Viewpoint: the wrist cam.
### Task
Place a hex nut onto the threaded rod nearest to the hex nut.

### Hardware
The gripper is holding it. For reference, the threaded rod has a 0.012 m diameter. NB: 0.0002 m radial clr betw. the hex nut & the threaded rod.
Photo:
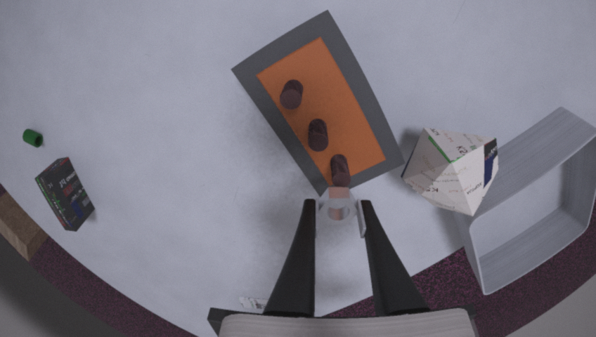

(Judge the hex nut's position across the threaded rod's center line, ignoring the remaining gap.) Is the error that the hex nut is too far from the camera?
Yes
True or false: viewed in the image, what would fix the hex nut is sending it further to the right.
True
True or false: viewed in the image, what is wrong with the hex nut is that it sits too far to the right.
False
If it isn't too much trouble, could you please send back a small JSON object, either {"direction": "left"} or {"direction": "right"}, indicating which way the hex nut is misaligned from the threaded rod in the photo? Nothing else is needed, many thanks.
{"direction": "left"}
